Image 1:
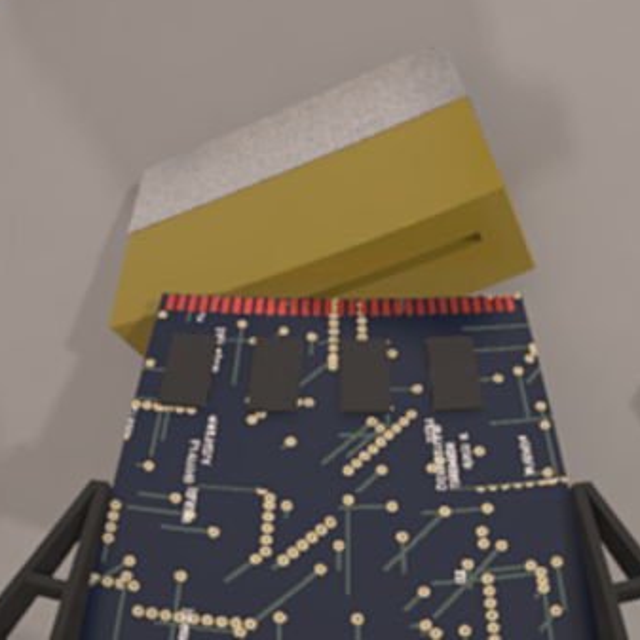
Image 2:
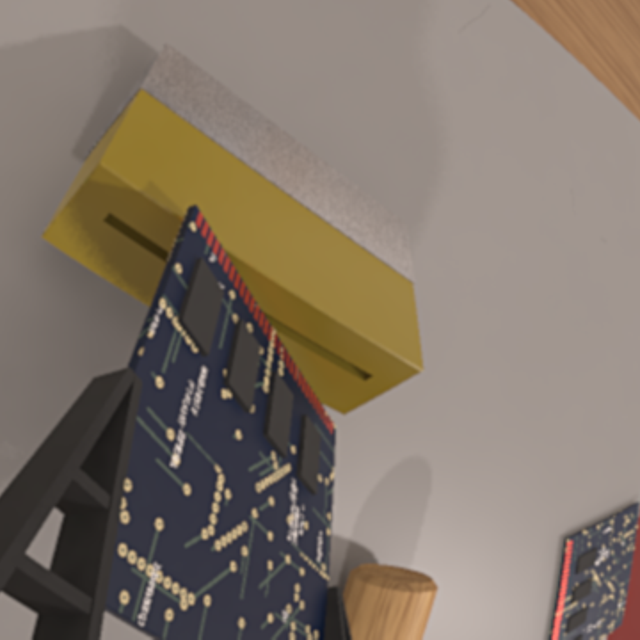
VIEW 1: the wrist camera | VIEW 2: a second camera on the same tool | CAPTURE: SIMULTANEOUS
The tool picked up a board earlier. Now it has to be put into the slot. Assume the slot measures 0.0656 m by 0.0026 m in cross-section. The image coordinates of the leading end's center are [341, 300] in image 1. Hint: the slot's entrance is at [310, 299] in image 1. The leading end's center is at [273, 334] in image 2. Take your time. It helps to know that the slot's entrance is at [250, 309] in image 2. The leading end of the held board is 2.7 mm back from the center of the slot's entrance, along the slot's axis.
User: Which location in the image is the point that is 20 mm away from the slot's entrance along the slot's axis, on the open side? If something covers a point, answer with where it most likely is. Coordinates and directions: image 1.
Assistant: [315, 392]
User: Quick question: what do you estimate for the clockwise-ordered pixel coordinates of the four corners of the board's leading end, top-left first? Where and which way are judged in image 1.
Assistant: [168, 292], [514, 293], [513, 298], [170, 298]
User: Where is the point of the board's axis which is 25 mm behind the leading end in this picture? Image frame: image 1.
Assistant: [341, 421]
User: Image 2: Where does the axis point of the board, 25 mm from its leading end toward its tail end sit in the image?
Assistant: [257, 439]
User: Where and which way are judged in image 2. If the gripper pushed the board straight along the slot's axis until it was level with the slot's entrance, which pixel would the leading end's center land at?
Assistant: [274, 324]
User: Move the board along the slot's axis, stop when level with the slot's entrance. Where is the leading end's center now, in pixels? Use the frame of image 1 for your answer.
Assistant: [340, 289]
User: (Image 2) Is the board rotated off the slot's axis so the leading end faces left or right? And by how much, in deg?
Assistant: 1 deg right
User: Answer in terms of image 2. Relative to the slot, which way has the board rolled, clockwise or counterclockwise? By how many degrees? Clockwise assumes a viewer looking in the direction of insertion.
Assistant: 25 deg clockwise
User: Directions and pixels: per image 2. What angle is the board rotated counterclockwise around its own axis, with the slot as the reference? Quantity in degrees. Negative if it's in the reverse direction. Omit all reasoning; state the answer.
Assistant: -25
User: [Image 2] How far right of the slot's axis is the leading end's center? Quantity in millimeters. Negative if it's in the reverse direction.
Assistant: 5
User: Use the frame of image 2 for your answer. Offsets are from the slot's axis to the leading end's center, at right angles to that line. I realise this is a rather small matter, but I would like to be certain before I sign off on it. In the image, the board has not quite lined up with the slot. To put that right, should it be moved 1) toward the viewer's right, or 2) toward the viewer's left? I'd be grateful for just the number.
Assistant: 2
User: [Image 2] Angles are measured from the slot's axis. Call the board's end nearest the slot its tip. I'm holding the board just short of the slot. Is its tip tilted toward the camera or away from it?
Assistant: Away from the camera.
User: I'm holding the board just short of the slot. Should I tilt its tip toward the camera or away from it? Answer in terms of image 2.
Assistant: Toward the camera.
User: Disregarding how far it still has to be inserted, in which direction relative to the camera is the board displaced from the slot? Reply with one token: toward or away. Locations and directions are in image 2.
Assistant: away
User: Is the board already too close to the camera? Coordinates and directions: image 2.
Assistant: No
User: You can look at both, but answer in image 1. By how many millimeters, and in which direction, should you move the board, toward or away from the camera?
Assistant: 2 mm away from the camera
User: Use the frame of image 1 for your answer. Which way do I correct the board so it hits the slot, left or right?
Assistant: left
